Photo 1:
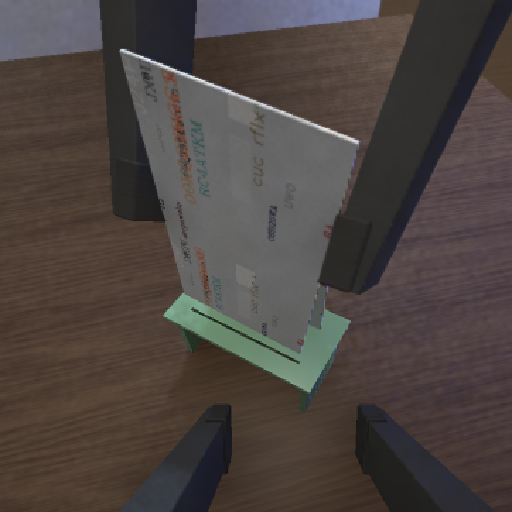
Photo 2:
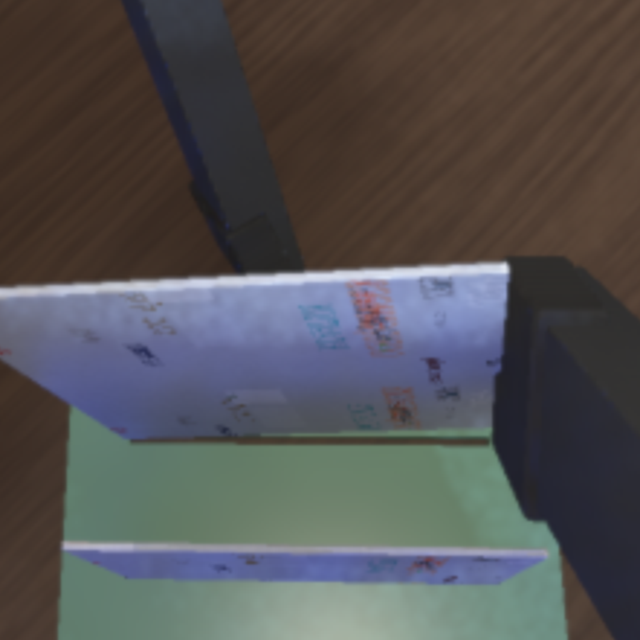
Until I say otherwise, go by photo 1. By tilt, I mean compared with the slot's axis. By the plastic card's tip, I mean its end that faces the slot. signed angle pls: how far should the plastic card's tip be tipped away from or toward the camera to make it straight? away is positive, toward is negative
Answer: -3.3°
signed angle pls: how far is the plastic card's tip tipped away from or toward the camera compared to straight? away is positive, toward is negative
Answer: +3.3°
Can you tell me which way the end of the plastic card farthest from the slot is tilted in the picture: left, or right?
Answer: Right
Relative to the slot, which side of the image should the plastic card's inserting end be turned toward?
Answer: Right
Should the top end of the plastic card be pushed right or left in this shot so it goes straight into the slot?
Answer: Left.
